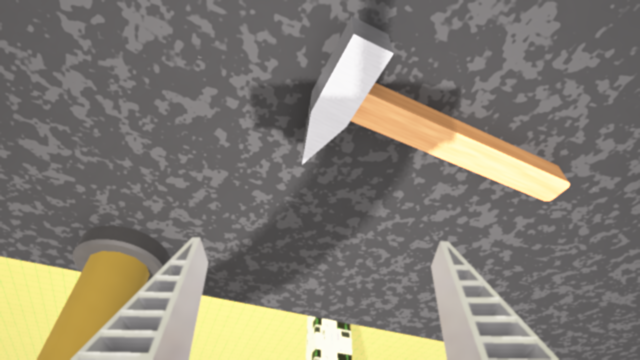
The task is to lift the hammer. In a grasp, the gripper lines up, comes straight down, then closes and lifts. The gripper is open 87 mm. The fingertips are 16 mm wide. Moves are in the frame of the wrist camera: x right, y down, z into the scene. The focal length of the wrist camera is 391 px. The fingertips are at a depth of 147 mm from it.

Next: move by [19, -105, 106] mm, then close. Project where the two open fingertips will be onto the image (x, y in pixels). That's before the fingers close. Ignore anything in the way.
[282, 58] and [417, 60]

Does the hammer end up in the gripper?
Yes.
